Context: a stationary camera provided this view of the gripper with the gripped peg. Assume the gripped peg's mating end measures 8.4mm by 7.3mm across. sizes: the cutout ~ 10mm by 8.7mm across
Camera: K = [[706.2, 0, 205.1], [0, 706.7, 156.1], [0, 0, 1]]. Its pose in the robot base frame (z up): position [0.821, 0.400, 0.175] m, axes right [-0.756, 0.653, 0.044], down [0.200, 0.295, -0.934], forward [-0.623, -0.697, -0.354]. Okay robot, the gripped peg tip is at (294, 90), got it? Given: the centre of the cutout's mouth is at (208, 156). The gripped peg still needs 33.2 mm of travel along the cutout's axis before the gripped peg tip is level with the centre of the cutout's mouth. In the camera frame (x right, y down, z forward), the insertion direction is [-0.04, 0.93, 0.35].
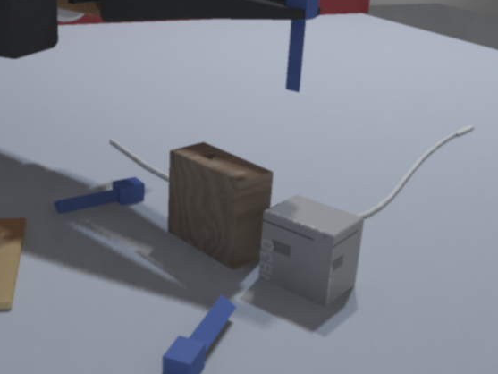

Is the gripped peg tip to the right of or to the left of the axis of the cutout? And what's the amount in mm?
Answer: 41.5 mm right
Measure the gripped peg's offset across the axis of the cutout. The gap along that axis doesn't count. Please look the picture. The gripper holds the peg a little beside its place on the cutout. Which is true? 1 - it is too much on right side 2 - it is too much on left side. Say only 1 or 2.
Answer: 1
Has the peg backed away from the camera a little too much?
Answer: Yes
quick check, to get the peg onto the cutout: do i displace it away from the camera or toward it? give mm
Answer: toward the camera, 15.7 mm
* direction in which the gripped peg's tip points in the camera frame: [-0.04, 0.94, 0.35]
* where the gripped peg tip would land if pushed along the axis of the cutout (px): (289, 151)
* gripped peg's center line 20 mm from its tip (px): (298, 51)
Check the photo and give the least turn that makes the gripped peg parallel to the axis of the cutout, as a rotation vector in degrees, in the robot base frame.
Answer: [0, 0, 0]
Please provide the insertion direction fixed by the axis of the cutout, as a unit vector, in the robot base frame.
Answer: [0.00, 0.00, -1.00]
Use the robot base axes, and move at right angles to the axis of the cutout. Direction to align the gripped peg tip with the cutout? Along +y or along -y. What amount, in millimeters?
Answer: 18.6 mm -y
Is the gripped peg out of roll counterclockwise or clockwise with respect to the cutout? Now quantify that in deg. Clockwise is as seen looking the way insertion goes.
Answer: Unclear from this view: probably between 12° clockwise and 17° counterclockwise. A closer look or another angle would help.
